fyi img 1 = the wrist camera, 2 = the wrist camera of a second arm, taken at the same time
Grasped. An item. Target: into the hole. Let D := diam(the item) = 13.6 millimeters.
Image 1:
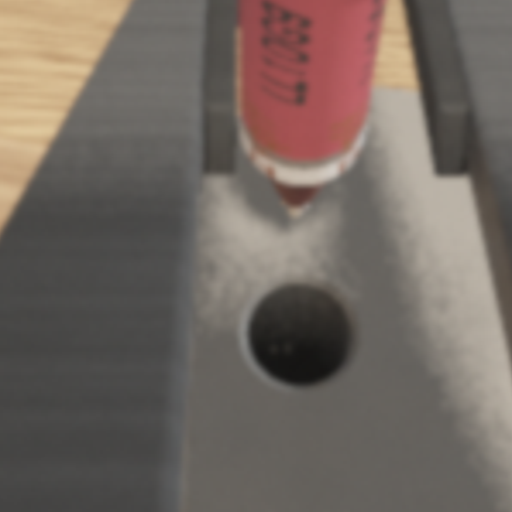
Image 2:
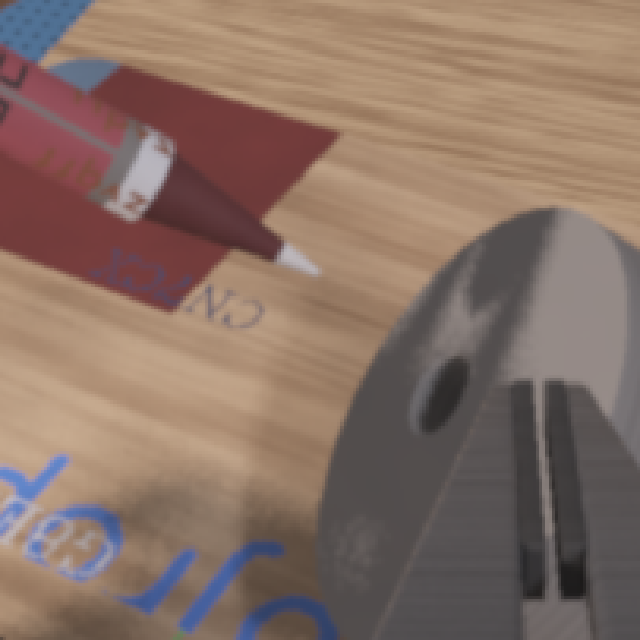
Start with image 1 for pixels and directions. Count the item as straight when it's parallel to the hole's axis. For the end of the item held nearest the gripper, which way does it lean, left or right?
left
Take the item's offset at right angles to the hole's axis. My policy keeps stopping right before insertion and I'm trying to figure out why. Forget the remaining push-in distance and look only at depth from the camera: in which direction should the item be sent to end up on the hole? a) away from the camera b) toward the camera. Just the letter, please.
b
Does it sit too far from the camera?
Yes.
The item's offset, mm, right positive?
-3.5 mm
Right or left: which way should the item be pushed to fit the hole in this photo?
It should be pushed to the right.
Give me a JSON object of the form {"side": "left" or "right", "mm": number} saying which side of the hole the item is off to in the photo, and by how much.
{"side": "left", "mm": 3.5}
